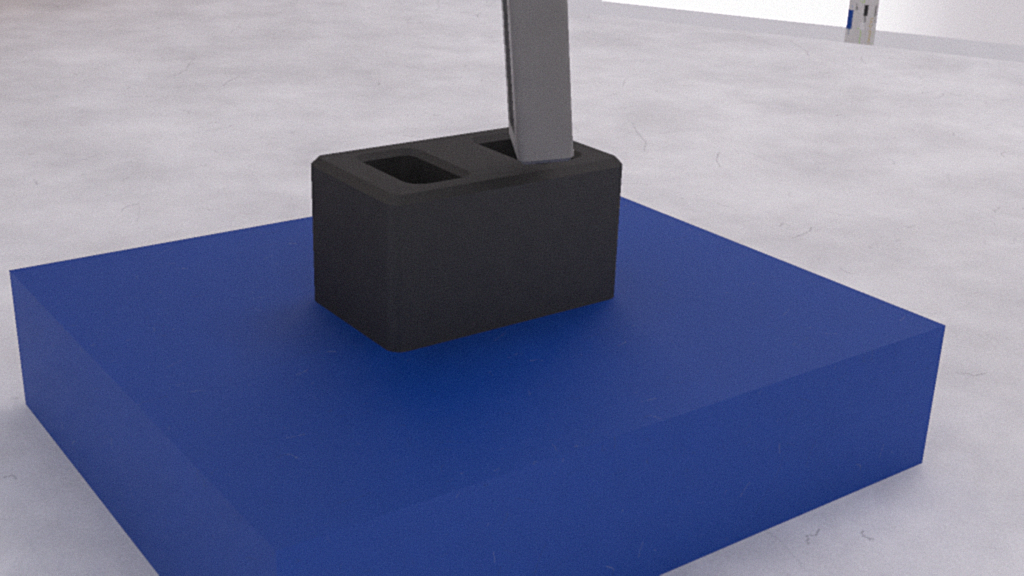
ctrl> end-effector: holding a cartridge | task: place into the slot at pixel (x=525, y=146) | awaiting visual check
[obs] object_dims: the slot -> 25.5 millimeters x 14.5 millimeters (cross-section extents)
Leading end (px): [540, 147]
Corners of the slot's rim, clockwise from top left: [472, 139], [518, 131], [581, 155], [533, 163]
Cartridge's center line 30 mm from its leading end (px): [534, 16]
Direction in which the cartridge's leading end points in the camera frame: [0.06, 0.91, 0.42]
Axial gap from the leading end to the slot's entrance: 5.9 mm
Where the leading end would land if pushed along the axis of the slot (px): [539, 172]

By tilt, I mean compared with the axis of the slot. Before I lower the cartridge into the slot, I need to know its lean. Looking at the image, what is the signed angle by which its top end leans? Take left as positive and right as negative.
5°

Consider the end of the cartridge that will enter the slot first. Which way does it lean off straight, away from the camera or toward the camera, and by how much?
Away from the camera, 3°

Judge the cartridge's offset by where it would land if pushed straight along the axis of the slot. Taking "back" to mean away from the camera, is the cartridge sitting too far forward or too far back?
too far forward

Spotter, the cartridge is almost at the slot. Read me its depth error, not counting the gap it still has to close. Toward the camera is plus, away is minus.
+22.1 mm

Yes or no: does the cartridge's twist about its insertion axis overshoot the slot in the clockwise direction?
Yes

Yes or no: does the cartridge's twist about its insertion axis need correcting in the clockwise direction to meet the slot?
No
